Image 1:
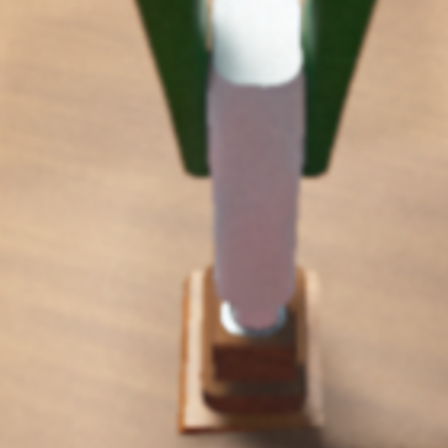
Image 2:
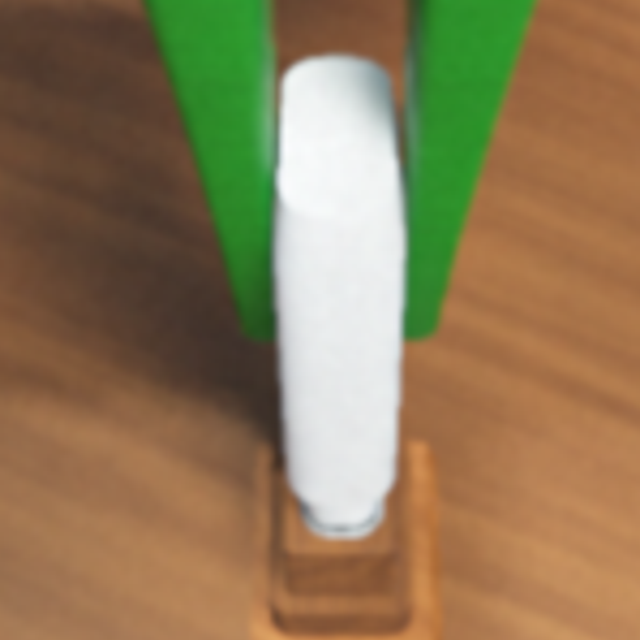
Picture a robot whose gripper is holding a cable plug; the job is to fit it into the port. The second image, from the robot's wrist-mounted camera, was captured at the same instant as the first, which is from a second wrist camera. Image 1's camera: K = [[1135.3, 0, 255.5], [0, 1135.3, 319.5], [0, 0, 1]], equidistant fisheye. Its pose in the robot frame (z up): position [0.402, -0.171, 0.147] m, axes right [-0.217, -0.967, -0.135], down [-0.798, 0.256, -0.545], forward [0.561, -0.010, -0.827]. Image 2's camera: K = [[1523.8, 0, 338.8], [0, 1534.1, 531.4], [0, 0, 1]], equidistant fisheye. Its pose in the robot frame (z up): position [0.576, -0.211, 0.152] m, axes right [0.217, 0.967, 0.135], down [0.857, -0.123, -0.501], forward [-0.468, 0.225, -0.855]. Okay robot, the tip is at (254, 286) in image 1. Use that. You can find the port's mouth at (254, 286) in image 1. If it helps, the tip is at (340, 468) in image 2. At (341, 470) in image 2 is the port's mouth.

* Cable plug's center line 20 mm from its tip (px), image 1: (255, 196)
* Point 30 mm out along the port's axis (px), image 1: (253, 143)
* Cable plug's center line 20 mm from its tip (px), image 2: (340, 353)
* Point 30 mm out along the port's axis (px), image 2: (342, 288)
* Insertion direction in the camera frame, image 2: [0.00, 0.51, 0.86]
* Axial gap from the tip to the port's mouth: 0.2 mm
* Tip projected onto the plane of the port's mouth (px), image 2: (340, 469)
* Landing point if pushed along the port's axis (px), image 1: (254, 287)
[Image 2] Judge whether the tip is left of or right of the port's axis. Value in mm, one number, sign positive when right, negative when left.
-0.1
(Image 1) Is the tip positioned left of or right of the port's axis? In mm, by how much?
0.1 mm right
